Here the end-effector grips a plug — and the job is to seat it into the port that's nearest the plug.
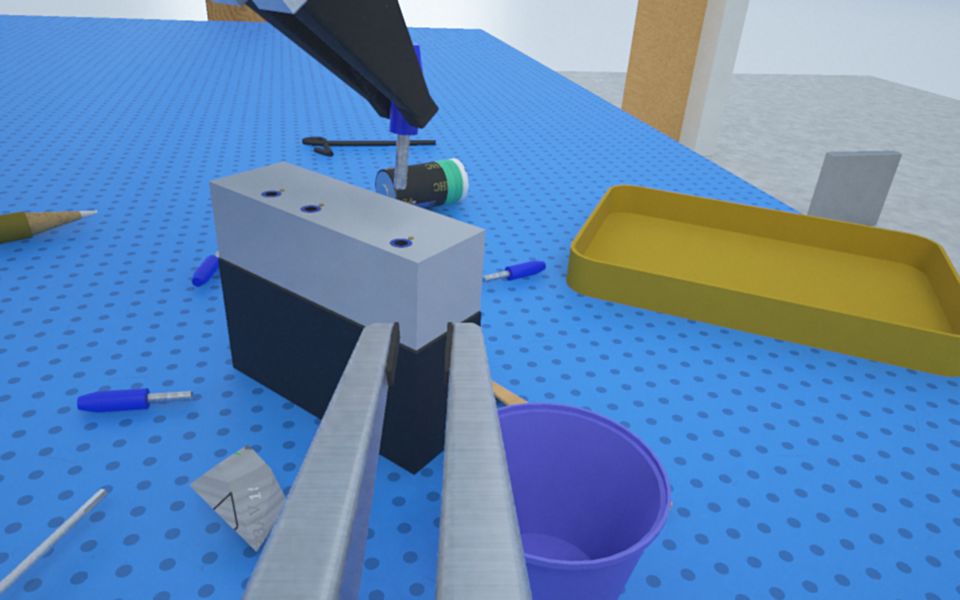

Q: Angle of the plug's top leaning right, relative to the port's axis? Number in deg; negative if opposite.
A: +4
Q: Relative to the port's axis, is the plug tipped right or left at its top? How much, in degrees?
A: Right, 4 deg
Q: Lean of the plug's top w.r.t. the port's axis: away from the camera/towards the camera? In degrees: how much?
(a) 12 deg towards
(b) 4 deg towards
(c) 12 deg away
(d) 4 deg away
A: d
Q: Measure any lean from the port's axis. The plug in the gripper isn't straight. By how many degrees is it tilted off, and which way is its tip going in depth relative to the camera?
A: 4°, tip toward the camera
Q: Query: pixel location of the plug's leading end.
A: (399, 188)
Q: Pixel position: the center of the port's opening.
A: (401, 243)
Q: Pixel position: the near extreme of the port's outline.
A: (401, 246)
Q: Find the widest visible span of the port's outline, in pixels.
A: 14 px
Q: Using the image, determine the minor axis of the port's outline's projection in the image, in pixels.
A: 6 px
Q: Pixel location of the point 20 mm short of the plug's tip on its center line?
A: (404, 125)
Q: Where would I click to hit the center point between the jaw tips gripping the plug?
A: (408, 113)
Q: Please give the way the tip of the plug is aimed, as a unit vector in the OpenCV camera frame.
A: [-0.11, 0.91, 0.40]
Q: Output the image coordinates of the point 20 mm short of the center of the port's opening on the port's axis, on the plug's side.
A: (401, 187)
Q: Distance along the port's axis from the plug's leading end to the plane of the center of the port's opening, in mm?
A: 20.2 mm
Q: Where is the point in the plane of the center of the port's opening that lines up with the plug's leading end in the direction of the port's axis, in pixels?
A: (399, 245)
